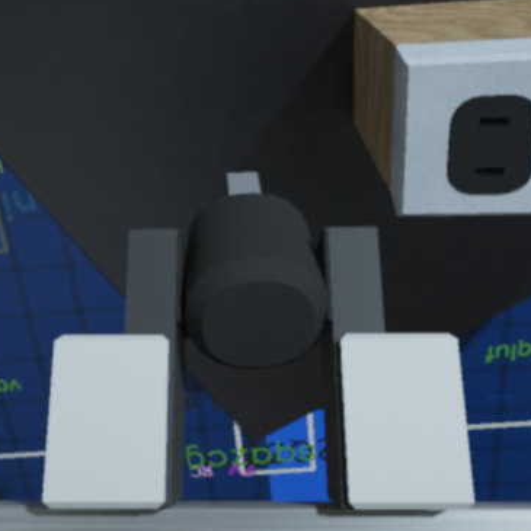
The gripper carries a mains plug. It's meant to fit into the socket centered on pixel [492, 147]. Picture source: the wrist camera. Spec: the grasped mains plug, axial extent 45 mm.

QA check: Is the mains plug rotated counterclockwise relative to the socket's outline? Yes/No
No
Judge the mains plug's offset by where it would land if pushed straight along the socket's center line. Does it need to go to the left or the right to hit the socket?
right
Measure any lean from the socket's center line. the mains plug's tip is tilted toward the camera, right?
yes
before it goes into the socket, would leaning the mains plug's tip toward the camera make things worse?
yes
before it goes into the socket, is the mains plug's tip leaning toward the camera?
yes
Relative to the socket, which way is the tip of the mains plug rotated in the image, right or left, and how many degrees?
Left, 8.1 degrees
